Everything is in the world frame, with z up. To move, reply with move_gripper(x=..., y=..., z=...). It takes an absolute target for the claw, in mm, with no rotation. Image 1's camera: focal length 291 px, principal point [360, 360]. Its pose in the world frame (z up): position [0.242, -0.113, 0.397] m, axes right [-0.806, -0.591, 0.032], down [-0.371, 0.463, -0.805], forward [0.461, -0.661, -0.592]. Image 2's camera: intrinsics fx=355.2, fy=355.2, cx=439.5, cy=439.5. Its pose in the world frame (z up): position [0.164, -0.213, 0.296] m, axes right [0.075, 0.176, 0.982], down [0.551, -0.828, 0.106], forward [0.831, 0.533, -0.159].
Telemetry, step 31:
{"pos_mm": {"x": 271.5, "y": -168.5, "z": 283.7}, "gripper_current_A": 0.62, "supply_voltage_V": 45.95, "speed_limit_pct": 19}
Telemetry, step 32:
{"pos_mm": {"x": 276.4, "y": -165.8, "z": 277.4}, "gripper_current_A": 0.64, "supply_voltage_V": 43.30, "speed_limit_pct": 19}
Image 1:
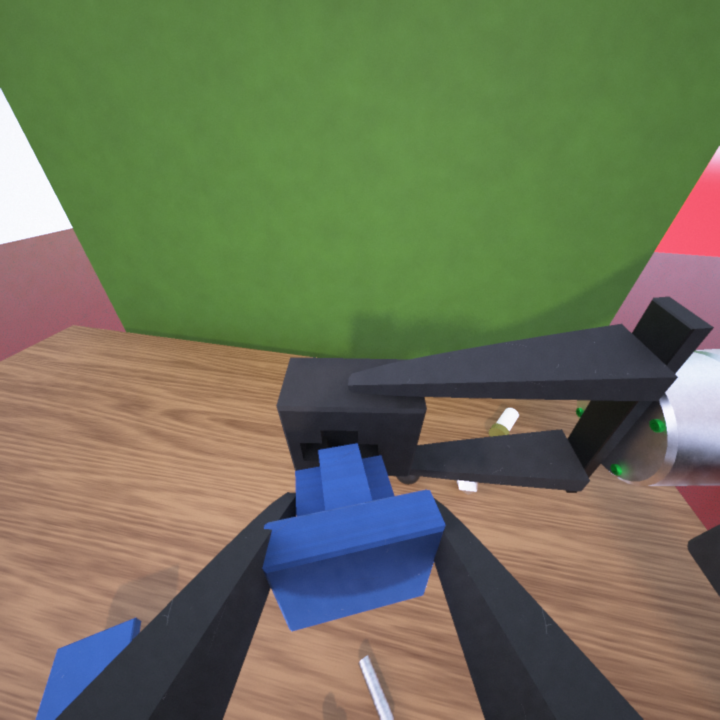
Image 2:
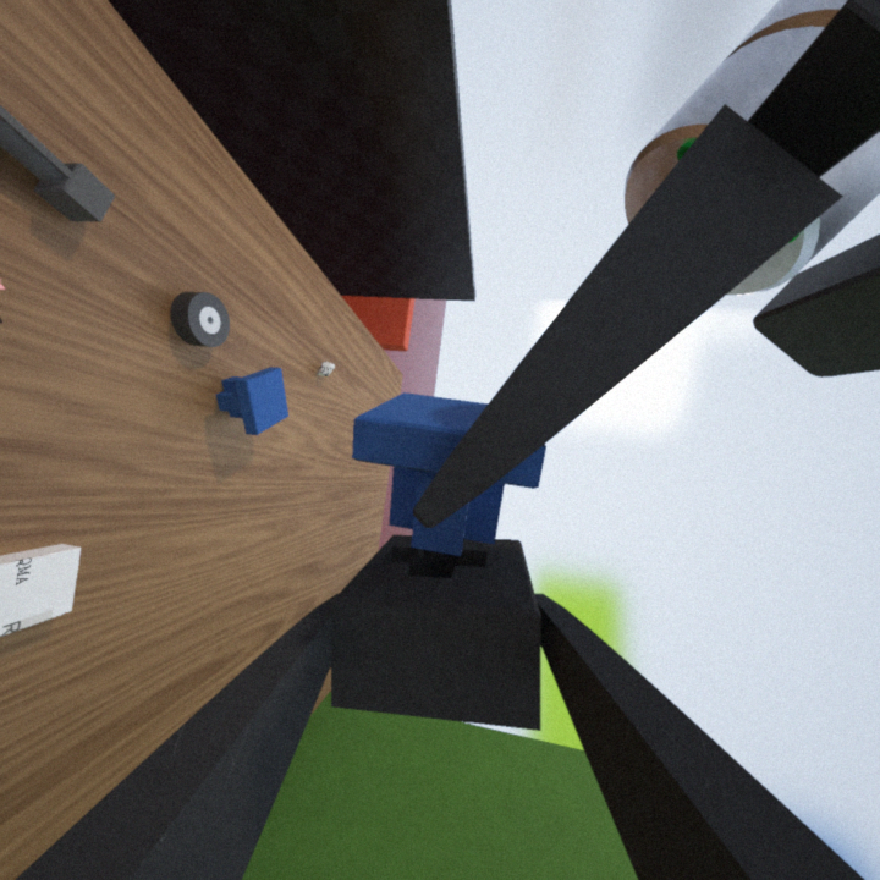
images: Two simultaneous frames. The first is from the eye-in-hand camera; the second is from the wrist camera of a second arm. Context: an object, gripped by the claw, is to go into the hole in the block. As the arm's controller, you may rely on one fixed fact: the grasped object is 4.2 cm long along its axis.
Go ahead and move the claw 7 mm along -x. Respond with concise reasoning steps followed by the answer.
Now at {"x": 276.4, "y": -165.8, "z": 277.4}
Move by {"x": -7.0, "y": 0.0, "z": 0.0}
x: 276.4 - 7.0 = 269.4
y: -165.8 + 0.0 = -165.8
z: 277.4 + 0.0 = 277.4
=> move_gripper(x=269.4, y=-165.8, z=277.4)
